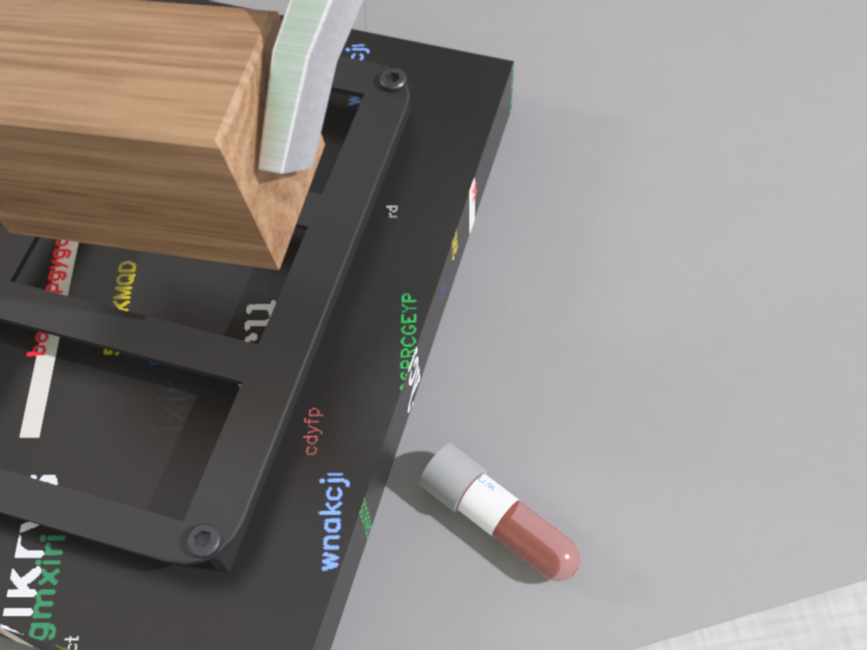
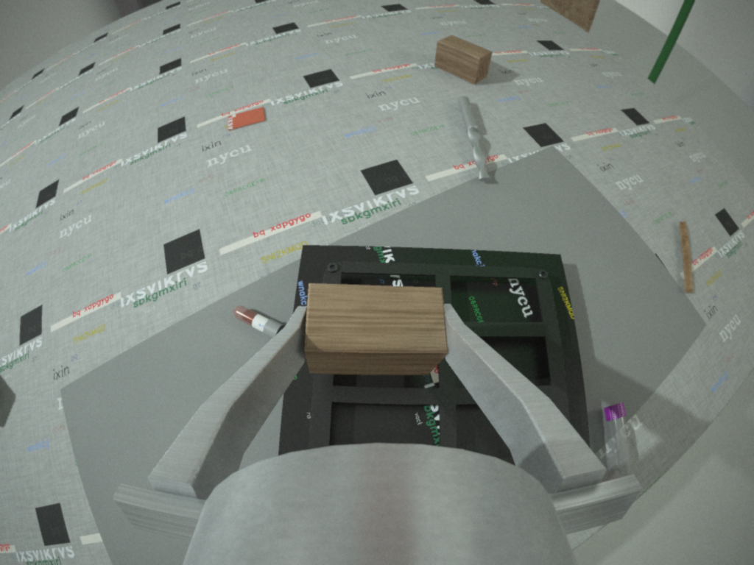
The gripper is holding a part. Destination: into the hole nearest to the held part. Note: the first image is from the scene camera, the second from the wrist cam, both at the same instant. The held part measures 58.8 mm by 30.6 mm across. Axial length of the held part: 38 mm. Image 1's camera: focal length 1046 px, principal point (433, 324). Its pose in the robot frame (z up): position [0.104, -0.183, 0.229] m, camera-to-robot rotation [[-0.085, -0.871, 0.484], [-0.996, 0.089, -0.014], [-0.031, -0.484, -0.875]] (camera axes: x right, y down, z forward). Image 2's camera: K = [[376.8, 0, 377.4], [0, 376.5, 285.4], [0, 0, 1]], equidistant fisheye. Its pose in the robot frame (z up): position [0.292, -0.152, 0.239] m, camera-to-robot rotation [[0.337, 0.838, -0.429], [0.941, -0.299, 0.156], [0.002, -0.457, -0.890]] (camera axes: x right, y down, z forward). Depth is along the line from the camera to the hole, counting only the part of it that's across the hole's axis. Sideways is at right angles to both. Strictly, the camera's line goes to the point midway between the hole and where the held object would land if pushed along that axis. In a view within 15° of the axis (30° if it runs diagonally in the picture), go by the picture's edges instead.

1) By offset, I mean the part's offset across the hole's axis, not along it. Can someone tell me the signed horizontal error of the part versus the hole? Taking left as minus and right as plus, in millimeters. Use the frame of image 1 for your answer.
+7 mm
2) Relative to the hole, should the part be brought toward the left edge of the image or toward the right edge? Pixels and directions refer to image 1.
It should be brought toward the left edge.
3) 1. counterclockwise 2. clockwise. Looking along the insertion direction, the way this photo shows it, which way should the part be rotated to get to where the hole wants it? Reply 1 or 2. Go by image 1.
2
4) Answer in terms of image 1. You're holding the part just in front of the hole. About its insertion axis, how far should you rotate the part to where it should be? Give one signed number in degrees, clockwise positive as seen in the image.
+3°
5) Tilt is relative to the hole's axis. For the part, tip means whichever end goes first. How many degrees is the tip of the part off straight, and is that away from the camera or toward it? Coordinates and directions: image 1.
4°, toward the camera
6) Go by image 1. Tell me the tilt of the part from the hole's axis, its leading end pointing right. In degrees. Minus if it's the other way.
5
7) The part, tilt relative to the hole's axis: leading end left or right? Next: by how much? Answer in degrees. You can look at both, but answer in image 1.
right, 5 deg
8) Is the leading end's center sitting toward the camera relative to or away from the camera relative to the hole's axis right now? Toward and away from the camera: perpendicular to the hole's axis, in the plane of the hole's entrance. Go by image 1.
toward
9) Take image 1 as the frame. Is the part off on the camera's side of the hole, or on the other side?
the camera's side
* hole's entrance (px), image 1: (160, 253)
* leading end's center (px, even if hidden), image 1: (169, 191)
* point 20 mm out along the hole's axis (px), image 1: (136, 201)
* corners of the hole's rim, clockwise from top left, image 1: (72, 171), (308, 226), (258, 344), (9, 281)
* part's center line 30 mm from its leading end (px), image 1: (109, 90)
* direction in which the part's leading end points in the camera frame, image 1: [0.14, 0.49, 0.86]
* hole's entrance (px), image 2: (386, 360)
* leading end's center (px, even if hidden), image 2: (369, 346)
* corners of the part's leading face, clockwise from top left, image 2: (314, 318), (422, 321), (426, 373), (311, 372)
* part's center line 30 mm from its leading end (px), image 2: (375, 324)
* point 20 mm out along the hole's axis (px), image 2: (387, 350)
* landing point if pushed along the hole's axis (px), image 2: (370, 360)
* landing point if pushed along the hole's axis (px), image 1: (199, 262)
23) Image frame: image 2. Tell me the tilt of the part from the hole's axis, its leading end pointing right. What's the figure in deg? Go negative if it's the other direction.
-6
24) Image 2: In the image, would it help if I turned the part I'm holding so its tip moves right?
Yes
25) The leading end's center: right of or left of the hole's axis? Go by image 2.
left
